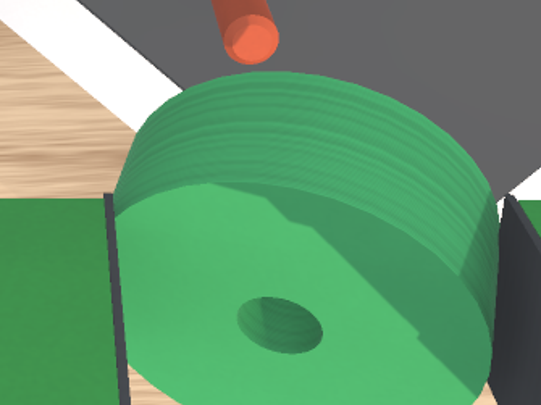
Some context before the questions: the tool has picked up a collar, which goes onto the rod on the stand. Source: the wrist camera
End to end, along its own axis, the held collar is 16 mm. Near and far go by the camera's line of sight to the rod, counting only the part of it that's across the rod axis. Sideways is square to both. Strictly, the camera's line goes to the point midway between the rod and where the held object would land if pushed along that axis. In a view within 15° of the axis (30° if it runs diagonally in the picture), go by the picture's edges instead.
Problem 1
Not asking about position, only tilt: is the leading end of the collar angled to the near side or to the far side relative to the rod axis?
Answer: near side
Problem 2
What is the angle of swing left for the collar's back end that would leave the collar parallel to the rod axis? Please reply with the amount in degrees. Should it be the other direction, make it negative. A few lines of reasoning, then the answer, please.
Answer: Leading end at (305, 209)
10 mm back along its center line: (289, 281)
If it were straight, that would be at (323, 265)
The difference has a component of 38.2 px left
At about 10.03 px/mm, that's 38.2 / 10.03 = 3.8 mm
Its back end leans asin(3.8 / 10) = 22° that way, so its leading end points right
=> -22
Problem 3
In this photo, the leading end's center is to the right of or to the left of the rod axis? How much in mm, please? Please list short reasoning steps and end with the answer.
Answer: Leading end at (305, 209), rod at (252, 43)
Gap along the axis ≈ 39.7 mm
Pushed straight on, it lands at (251, 47)
Its miss has a component of 2.4 px left
Scale that way ≈ 7.5 px/mm
Offset = 2.4 / 7.5 = 0.3 mm
=> 0.3 mm left
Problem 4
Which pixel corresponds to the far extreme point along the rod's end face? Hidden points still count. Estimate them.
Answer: (257, 59)
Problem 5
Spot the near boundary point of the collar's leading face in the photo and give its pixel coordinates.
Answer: (246, 71)
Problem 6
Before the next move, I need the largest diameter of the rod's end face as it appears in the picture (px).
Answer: 40
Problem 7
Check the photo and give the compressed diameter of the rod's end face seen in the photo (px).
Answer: 35
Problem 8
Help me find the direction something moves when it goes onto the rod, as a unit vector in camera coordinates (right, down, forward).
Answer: [0.01, -0.39, 0.92]
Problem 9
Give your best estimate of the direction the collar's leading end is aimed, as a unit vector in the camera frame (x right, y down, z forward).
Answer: [0.32, -0.60, 0.73]
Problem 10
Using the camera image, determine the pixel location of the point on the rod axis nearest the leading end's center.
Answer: (306, 204)
